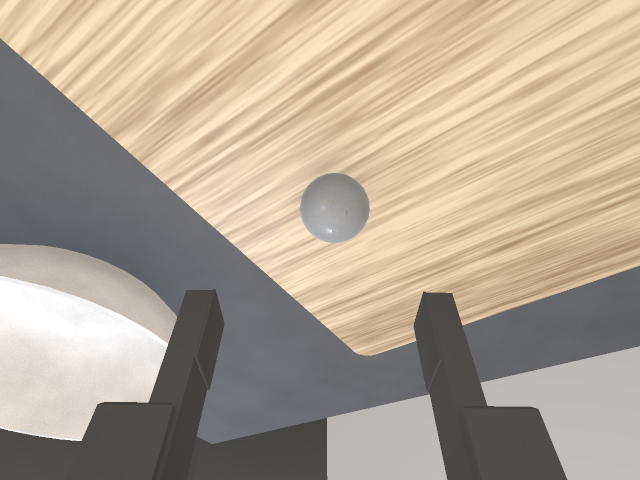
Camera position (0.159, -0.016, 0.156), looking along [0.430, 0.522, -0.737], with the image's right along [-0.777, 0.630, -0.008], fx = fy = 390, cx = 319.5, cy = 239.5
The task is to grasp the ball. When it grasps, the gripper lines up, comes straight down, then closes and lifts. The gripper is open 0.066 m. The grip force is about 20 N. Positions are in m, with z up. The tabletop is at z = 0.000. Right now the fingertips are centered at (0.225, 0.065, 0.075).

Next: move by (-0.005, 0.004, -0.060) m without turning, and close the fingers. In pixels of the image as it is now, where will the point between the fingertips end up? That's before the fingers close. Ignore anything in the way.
(334, 200)

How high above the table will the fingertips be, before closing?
0.015 m

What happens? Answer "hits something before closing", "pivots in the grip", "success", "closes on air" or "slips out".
success

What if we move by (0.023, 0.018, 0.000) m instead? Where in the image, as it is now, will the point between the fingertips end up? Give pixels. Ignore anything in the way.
(302, 353)

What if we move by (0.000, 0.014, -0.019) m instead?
(341, 285)
